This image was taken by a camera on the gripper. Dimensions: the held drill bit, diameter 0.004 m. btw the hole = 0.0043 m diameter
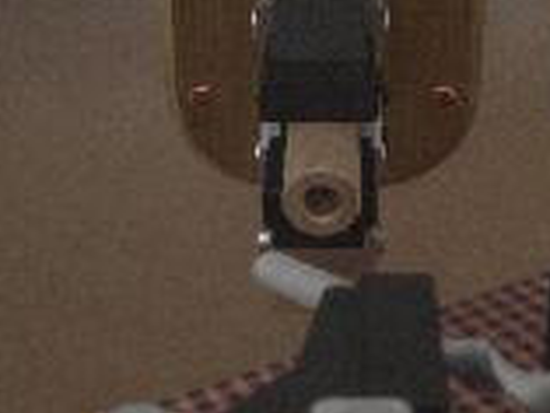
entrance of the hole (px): (321, 203)
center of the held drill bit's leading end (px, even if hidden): (269, 268)
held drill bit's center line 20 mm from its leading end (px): (361, 310)
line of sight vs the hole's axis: 30°
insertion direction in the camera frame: [-0.06, -0.41, 0.91]
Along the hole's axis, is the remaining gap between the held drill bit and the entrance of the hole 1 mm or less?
no
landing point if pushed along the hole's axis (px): (277, 187)
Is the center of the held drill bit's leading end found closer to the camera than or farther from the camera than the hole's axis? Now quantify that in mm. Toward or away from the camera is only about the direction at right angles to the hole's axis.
2.0 mm closer
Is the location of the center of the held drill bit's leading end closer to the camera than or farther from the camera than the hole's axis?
closer
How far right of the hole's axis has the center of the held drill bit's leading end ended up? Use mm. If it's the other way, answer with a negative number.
-5.5
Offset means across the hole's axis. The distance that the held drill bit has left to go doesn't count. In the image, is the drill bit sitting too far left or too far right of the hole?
Left
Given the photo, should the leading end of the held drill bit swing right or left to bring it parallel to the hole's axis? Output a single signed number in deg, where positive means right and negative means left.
27
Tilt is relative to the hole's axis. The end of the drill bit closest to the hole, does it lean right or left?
It leans left.
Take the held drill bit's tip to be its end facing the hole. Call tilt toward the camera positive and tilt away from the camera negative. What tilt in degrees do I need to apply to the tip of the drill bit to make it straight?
+22°
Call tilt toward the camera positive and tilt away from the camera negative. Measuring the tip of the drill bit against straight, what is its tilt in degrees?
-22°
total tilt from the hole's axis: 35°
